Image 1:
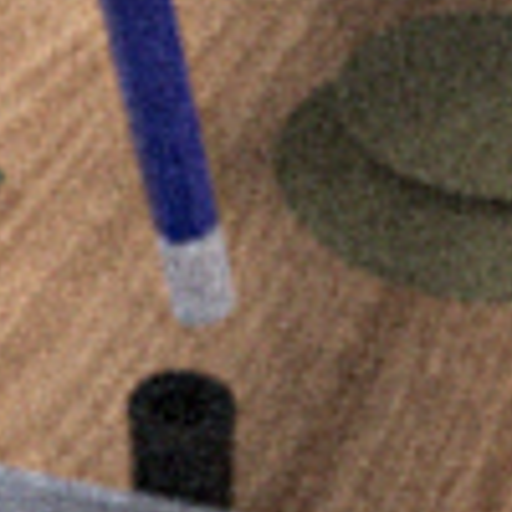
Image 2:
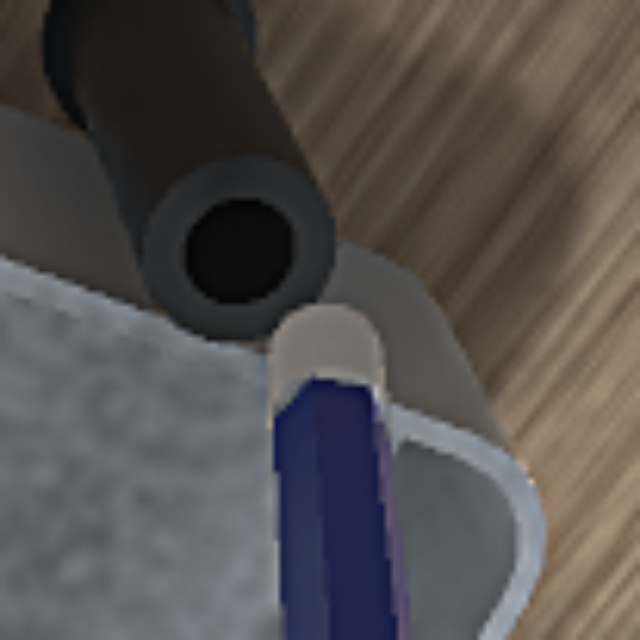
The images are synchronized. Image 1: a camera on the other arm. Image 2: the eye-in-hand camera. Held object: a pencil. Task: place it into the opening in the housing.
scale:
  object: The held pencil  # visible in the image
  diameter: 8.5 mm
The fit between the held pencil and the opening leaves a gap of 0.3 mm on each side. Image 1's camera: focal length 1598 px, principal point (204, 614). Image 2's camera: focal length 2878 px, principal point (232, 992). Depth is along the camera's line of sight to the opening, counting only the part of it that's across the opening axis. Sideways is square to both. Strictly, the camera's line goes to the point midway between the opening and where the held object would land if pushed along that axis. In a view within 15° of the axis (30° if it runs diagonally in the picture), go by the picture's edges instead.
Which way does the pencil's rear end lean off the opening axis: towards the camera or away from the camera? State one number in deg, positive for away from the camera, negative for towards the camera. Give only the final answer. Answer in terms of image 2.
-6.9
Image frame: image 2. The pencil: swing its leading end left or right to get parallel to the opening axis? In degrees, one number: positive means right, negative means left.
-8.0
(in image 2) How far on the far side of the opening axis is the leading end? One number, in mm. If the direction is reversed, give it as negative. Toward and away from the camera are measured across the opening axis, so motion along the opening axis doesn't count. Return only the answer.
2
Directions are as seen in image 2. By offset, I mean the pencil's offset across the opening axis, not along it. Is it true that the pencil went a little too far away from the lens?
Yes
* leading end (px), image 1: (204, 310)
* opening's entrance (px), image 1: (181, 406)
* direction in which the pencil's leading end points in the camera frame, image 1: [0.17, 0.64, 0.75]
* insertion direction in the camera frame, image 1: [-0.01, 0.63, 0.78]
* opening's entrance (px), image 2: (239, 252)
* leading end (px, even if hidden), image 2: (324, 351)
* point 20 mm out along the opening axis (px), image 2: (289, 365)
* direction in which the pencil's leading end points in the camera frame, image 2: [-0.01, -0.59, 0.81]
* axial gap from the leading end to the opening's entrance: 17 mm
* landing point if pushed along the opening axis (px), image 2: (279, 253)
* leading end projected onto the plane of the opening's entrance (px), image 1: (204, 405)
